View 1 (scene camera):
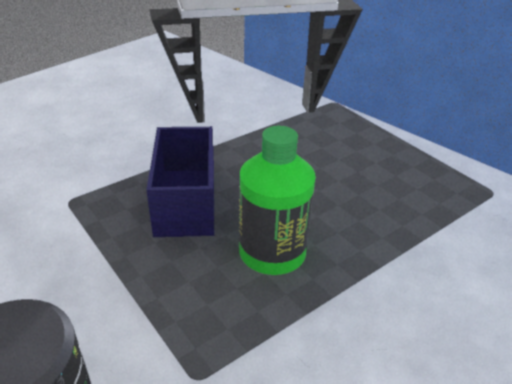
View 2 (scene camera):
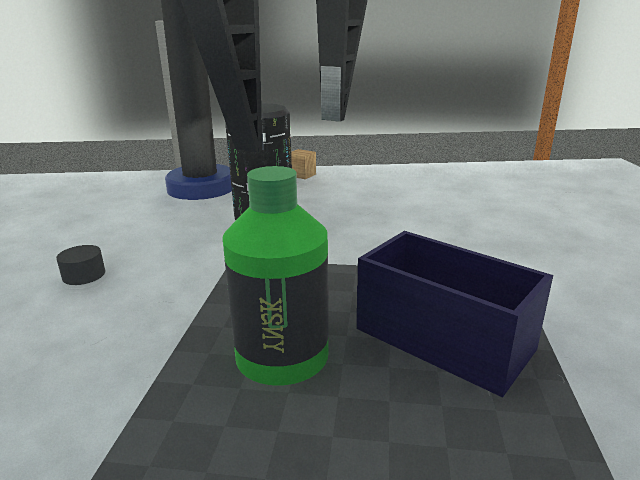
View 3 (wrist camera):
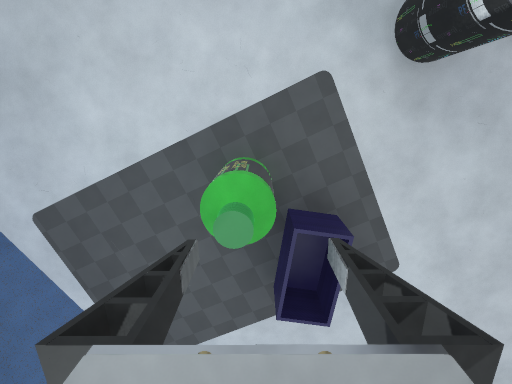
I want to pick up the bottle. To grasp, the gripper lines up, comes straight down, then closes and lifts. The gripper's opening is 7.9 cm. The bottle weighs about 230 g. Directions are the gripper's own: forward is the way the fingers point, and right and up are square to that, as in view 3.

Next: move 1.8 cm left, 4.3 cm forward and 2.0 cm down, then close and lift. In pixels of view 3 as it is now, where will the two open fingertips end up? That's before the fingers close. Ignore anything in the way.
[191, 246] and [290, 245]

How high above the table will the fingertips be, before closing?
10.4 cm

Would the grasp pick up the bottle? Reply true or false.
false

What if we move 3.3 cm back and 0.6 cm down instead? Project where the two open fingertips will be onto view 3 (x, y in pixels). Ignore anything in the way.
[183, 292] and [344, 291]

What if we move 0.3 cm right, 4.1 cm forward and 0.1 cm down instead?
[215, 224] and [318, 222]

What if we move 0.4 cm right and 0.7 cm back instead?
[203, 255] and [338, 253]

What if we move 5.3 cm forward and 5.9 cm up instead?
[208, 144] and [314, 142]

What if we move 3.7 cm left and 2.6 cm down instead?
[144, 285] and [267, 284]

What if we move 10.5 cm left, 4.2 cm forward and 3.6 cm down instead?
[86, 264] and [182, 263]

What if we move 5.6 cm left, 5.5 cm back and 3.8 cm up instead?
[5, 232] and [217, 230]

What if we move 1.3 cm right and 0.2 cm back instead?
[218, 250] and [350, 249]
